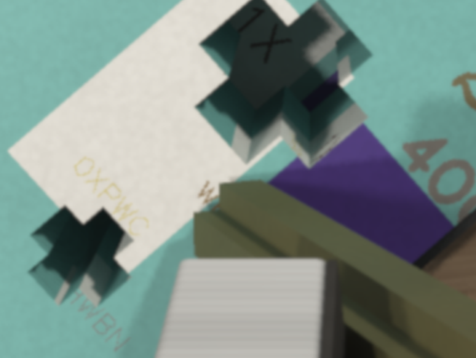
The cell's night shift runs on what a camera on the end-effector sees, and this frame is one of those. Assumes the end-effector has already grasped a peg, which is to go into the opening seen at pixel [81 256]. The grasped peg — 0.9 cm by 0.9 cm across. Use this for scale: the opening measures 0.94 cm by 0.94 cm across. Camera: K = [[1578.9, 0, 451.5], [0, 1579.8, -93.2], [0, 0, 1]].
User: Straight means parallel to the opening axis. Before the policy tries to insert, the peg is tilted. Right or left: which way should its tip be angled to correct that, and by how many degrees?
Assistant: Right, 16 degrees

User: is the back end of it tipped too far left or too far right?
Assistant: right

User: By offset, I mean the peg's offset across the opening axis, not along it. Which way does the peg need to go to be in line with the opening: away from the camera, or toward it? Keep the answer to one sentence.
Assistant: It needs to go away from the camera.

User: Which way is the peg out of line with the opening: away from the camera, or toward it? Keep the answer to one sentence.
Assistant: It is out of line toward the camera.

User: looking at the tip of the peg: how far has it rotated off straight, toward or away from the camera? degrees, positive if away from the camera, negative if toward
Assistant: +9°

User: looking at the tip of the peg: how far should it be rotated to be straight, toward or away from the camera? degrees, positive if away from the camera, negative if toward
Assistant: -9°

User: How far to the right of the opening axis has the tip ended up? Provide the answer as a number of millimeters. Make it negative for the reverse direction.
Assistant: 13

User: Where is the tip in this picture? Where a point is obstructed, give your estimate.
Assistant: [240, 228]

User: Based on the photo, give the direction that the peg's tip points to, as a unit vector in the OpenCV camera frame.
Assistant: [-0.40, -0.01, 0.92]

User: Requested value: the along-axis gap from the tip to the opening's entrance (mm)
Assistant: 2

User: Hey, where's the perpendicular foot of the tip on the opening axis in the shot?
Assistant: [78, 261]

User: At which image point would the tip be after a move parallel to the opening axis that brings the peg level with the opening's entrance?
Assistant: [241, 224]
